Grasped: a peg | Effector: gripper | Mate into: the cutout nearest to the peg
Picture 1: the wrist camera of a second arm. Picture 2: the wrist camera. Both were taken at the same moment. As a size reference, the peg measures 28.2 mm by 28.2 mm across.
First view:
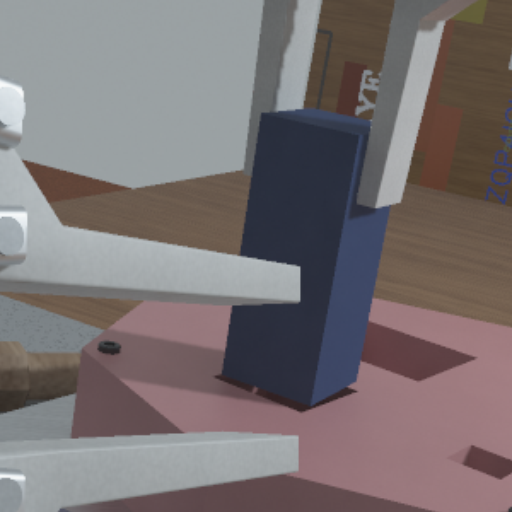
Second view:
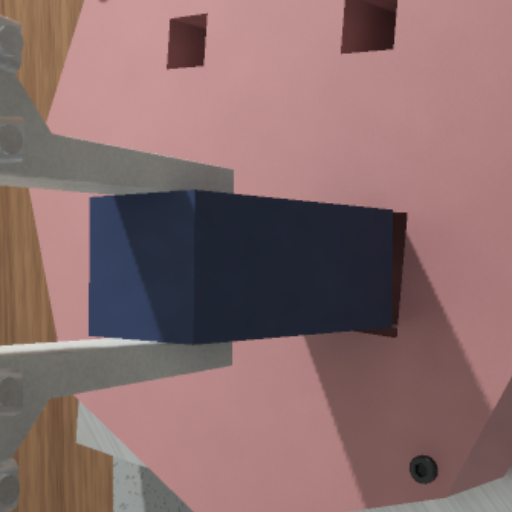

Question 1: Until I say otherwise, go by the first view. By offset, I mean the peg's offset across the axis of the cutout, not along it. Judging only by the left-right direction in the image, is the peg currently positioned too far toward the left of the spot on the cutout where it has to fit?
No

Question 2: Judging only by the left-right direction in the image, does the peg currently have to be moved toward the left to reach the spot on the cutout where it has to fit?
Yes

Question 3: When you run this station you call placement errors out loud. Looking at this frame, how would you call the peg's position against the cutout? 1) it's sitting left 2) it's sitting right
2

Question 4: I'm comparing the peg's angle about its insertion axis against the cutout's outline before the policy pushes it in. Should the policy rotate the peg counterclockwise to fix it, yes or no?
No.

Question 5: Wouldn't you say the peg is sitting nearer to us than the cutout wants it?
No

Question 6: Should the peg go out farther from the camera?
No
